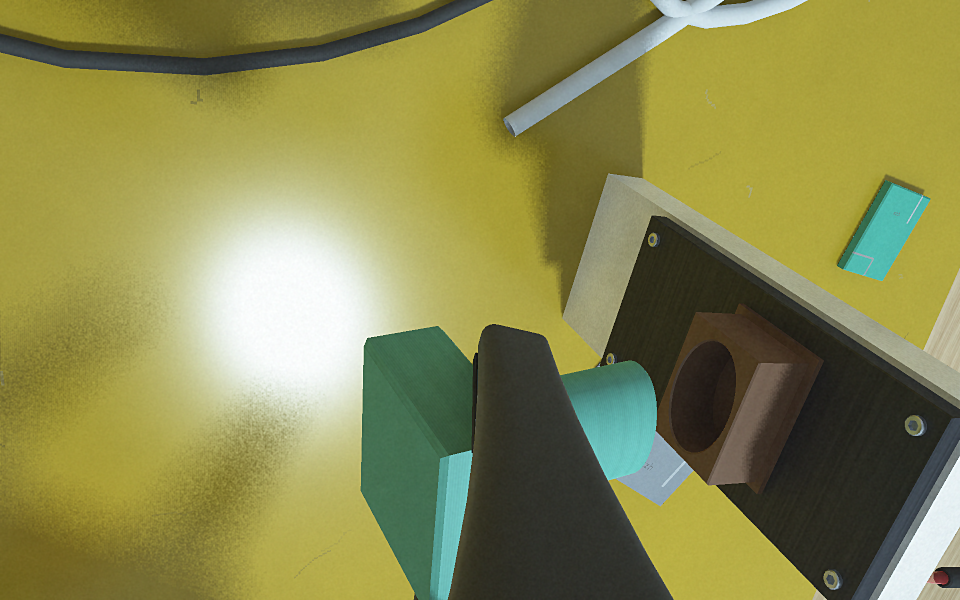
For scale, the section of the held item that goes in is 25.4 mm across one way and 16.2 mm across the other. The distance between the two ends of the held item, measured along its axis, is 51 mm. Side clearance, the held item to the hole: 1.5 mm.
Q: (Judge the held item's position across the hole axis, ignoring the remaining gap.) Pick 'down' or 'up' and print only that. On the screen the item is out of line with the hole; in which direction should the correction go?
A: up
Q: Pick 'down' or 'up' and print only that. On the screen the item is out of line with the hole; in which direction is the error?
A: down
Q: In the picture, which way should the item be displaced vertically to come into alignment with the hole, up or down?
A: Up
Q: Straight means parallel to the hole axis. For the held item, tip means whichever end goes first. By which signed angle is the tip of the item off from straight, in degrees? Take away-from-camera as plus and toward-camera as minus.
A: -3°
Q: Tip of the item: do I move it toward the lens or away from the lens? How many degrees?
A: Away from the lens, 3°
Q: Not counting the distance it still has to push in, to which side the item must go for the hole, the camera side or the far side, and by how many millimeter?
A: To the far side, 16 mm.
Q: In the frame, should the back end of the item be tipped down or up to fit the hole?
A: up
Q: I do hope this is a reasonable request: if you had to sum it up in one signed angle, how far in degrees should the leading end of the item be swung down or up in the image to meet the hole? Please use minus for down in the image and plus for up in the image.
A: -11°
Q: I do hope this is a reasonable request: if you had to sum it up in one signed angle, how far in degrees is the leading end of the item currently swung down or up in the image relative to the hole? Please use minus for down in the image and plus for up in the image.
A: +11°
